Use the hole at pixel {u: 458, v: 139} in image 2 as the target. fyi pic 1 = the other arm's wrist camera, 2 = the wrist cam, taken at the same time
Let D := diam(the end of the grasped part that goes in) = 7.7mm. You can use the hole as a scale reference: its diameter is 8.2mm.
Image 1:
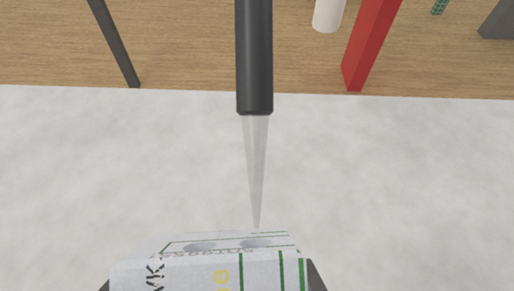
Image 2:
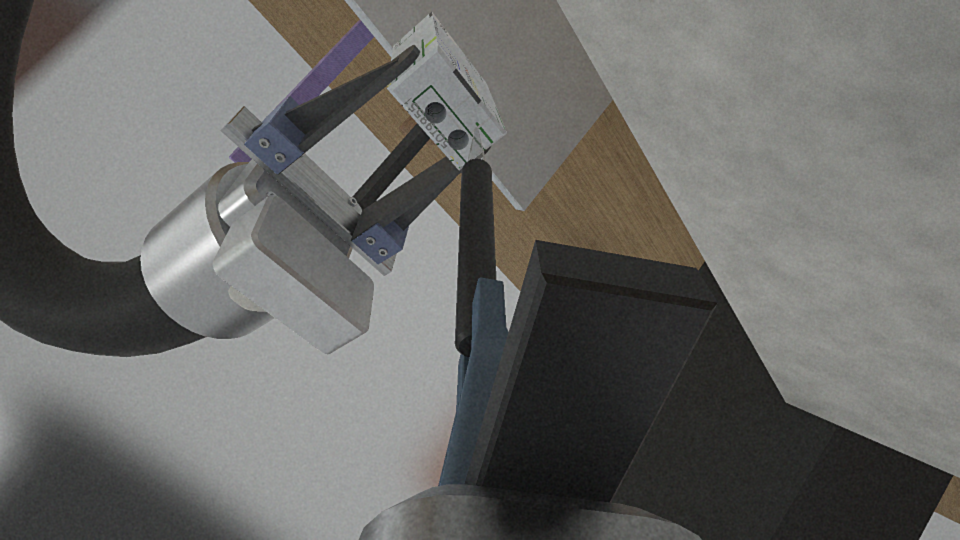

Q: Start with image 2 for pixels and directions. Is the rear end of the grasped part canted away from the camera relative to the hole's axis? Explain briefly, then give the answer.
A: If it were straight, the grasped part would be seen about 20° from end-on
It's seen about 26° from end-on
Its rear end leans 26 - 20 = 6° away from the camera, so its tip points toward the camera
=> Yes

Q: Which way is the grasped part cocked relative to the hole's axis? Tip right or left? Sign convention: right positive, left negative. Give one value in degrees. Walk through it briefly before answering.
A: Tip at (476, 129)
50 mm back along its center line: (476, 201)
If it were straight, that would be at (492, 184)
The difference has a component of 19.0 px left
At about 3.25 px/mm, that's 19.0 / 3.25 = 5.8 mm
Its rear end leans asin(5.8 / 50) = 7° that way, so its tip points right
=> +7

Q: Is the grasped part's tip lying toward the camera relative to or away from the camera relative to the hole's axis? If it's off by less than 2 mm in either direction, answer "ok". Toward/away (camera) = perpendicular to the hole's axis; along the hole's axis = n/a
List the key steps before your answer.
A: Image 2: tip at (476, 129), hole at (458, 139)
Image 1: tip at (256, 227), hole at (255, 243)
Let g be the gap along the axis, d the offset away from image 2's camera, and s the offset to the right in image 2
s ≈ 7.7 mm
In image 2 it looks -2.5 mm out along the axis: 0.35 g + 0.93 d - 0.05 s = -2.5
In image 1 it looks 4.0 mm out along the axis: 0.96 g - 0.11 d + 0.25 s = 4.0
Solving: g = 1.8 mm, d = -3.0 mm
=> Toward

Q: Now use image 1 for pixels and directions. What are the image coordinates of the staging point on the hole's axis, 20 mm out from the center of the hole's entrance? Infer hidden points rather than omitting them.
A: (251, 162)

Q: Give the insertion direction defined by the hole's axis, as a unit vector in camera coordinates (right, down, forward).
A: [0.05, 1.00, -0.08]

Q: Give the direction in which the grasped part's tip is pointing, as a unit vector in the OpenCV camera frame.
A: [0.01, 1.00, 0.06]

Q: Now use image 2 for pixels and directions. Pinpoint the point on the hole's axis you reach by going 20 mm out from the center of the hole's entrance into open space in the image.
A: (462, 159)

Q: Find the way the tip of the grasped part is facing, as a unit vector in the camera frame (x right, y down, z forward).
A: [-0.01, -0.64, 0.76]

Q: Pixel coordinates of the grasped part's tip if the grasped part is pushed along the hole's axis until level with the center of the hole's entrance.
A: (476, 127)

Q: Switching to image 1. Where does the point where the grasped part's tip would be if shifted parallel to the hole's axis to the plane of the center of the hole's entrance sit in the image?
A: (256, 234)
